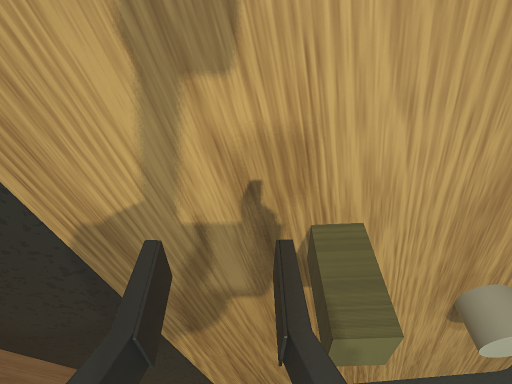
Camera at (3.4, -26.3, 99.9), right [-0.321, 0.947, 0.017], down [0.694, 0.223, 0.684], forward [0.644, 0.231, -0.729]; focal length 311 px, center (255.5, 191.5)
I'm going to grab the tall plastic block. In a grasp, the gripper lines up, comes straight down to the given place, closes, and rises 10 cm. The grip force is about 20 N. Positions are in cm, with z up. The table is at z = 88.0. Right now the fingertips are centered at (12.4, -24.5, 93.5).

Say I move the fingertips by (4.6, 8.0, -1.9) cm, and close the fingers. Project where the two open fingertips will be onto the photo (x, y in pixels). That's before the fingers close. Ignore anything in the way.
(311, 301) and (378, 301)

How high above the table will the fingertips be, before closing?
3.6 cm

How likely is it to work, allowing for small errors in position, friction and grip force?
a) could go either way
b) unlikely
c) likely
c

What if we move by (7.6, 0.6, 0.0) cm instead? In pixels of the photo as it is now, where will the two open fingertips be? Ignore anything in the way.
(158, 344) and (231, 343)

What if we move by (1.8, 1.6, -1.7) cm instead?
(205, 256) and (290, 255)

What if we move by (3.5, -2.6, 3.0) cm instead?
(54, 382) and (167, 380)
